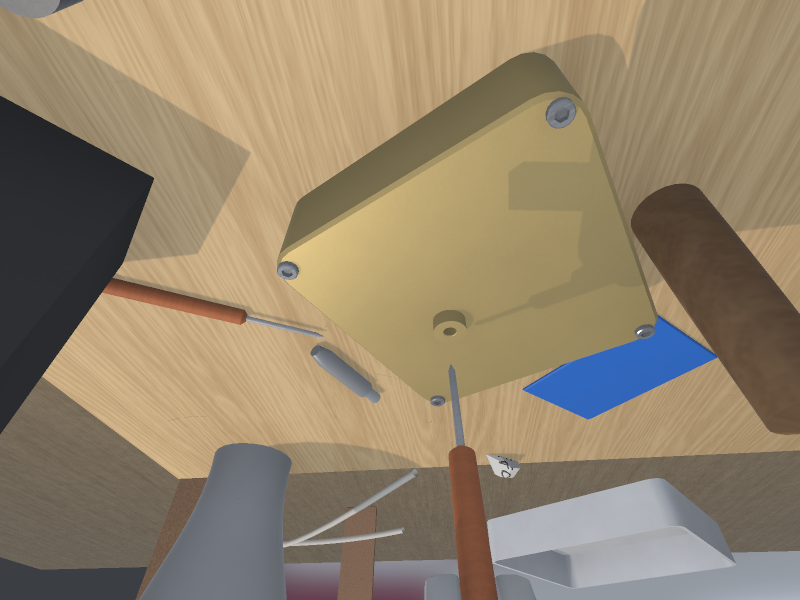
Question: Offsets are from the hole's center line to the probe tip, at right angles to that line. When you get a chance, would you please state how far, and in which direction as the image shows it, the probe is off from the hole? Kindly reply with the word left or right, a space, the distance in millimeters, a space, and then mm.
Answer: left 0.6 mm
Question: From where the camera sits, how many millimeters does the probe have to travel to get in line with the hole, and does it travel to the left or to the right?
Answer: 0.6 mm, to the right
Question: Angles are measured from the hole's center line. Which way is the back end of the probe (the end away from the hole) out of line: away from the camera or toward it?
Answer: Toward it
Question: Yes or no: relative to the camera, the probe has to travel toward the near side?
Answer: Yes
